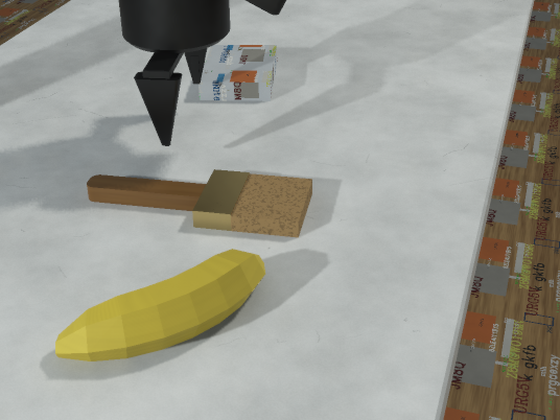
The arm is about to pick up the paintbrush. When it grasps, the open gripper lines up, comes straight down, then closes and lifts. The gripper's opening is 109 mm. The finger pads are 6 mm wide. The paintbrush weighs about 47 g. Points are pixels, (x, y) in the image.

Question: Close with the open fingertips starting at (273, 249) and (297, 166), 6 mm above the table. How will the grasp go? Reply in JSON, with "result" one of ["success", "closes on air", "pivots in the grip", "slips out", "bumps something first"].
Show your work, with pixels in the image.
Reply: Way in: clear.
The fingers overlap it by 6 mm from their tips.
Width at the pads: 56 mm
Once gripped, the pads press on it head-on.
Weight: about 47 g
Center of mass: (217, 198), 48 mm horizontally from the middle of where it's gripped
The pads can hold that.
Answer: {"result": "success"}
